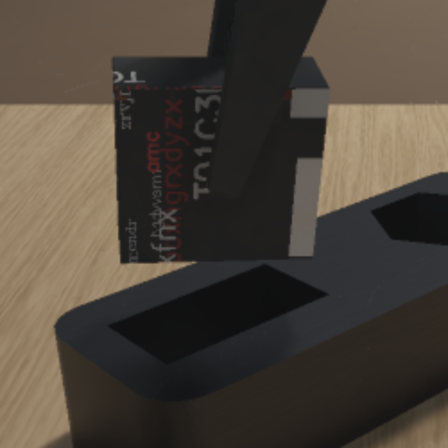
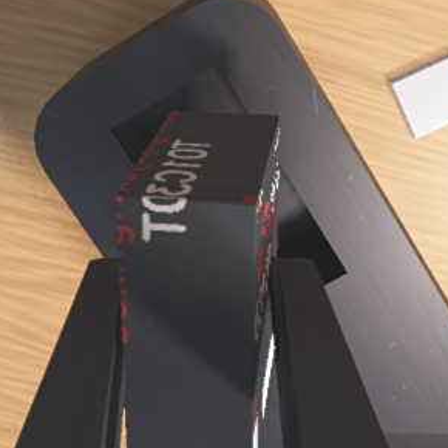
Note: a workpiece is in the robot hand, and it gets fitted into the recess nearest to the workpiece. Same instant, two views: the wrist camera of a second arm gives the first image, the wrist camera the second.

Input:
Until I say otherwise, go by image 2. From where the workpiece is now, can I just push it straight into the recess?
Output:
No. Swing the workpiece's tail end 6 deg right and 4 deg to the near side, pivoting on its leading end. Turn it 32 deg counterclockwise, as seen from its tail end. Then guide it straight in.
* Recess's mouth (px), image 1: (220, 309)
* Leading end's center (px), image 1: (213, 241)
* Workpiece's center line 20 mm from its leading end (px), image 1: (215, 165)
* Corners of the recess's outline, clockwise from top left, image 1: (106, 325), (265, 263), (330, 294), (166, 365)
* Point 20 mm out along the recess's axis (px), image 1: (216, 237)
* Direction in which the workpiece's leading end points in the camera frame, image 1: [-0.04, 0.79, 0.61]
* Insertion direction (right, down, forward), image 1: [0.04, 0.85, 0.53]
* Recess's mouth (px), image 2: (231, 202)
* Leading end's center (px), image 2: (225, 229)
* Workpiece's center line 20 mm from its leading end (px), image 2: (209, 277)
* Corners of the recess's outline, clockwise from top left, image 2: (110, 129), (218, 63), (348, 273), (242, 330)
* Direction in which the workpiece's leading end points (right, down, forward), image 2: [0.16, -0.33, 0.93]
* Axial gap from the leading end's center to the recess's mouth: 0.0193 m
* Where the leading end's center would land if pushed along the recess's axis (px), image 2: (227, 198)
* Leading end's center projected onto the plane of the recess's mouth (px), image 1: (217, 311)
